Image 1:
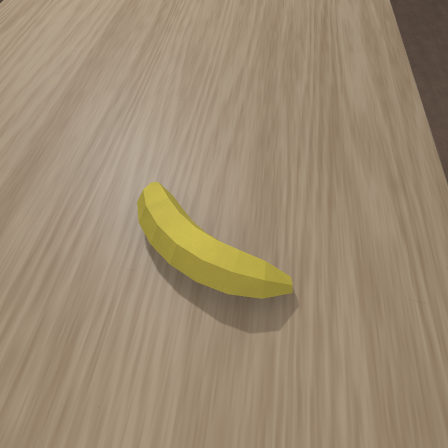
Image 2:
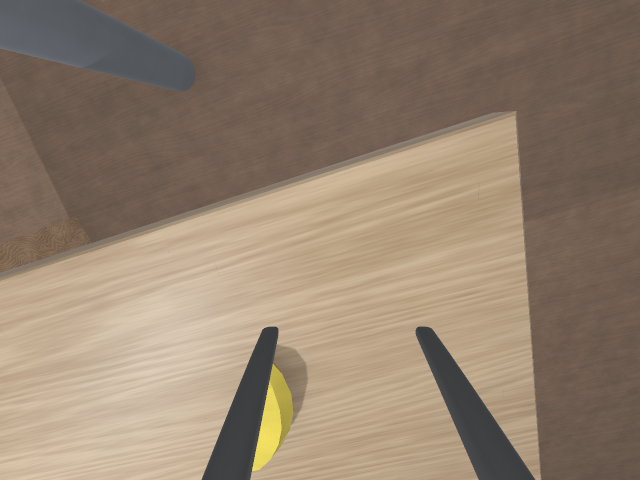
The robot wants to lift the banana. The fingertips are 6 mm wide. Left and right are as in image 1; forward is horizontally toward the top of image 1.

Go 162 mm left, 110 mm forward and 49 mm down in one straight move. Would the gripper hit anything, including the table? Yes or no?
No
